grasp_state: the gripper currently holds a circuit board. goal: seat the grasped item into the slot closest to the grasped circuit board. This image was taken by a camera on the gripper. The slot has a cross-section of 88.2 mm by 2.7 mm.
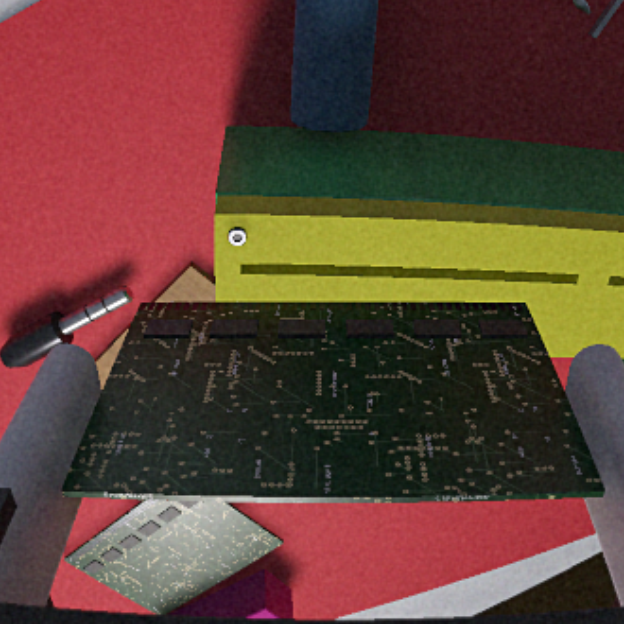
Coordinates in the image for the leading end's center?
[333, 304]
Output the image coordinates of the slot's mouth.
[417, 272]
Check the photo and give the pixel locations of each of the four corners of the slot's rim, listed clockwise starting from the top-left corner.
[244, 263], [576, 274], [573, 283], [244, 273]
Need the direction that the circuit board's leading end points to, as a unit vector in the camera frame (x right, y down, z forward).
[0.00, -0.54, 0.84]
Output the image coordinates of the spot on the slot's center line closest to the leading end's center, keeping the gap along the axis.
[433, 316]
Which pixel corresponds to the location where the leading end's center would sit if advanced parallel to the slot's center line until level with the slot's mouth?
[326, 260]
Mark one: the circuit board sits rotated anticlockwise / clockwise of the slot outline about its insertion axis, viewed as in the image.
anticlockwise
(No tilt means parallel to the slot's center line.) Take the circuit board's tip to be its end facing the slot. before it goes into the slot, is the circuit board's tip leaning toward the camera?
no
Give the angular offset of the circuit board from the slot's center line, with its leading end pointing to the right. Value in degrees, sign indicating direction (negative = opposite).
+4
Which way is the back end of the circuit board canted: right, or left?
It's canted left.
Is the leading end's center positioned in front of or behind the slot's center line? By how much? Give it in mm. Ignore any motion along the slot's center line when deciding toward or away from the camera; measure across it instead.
9.8 mm in front
